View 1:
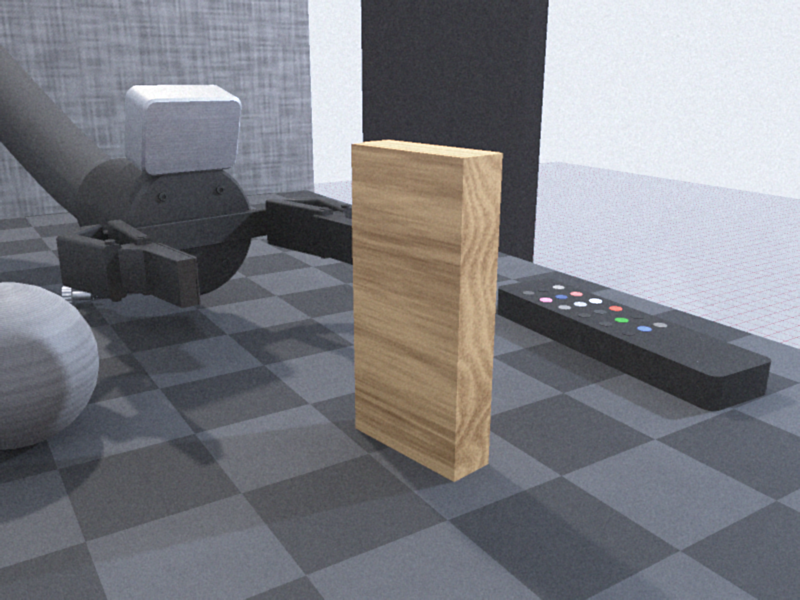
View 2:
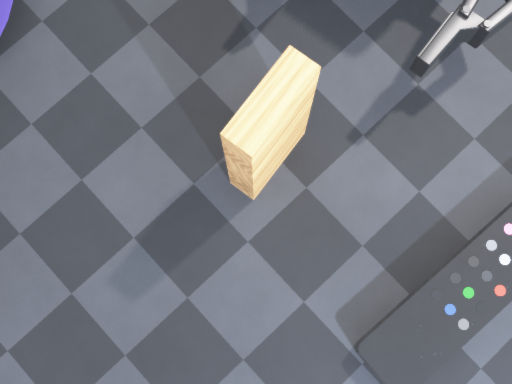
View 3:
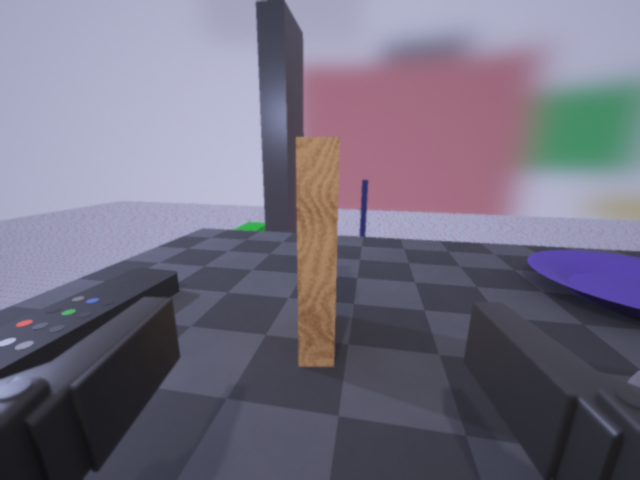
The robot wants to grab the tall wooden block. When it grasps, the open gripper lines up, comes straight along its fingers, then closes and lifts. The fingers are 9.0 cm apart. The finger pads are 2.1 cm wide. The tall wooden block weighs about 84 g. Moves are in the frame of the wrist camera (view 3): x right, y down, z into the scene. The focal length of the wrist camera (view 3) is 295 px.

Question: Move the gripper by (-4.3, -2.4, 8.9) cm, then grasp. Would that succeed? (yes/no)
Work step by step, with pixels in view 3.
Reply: Open fingertips: (178, 245) and (324, 247)
Their height above the table: 6.0 cm
Way in: a finger hits the tall wooden block at (325, 246).
Answer: no

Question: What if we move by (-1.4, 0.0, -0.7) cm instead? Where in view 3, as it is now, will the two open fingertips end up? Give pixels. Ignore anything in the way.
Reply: (117, 335) and (430, 340)

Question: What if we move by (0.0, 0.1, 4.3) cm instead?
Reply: (222, 303) and (420, 305)

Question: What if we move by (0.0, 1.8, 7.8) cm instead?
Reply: (242, 319) and (399, 322)

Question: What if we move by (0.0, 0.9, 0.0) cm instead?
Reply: (177, 357) and (467, 361)
